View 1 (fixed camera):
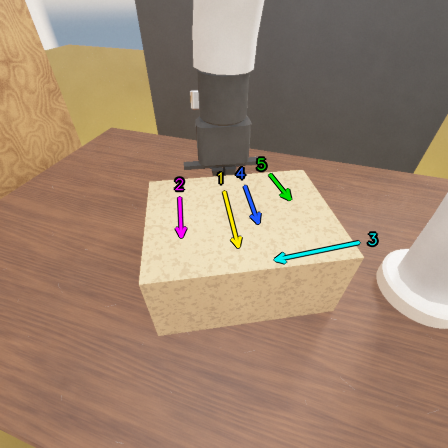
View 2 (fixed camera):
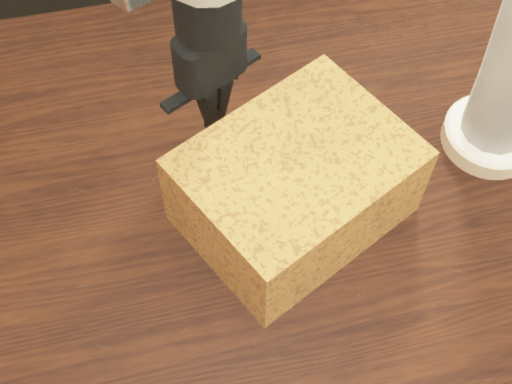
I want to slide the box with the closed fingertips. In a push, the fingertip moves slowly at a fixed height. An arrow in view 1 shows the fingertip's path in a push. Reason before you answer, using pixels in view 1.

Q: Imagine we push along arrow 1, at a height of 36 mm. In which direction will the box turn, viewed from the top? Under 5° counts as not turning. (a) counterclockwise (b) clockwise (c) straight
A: Center of mass: (238, 244)
Path: (224, 192) to (238, 246)
Looking along the push, its line passes 1 mm left of the center of mass.
That leaves almost no lever to turn it.
Answer: c
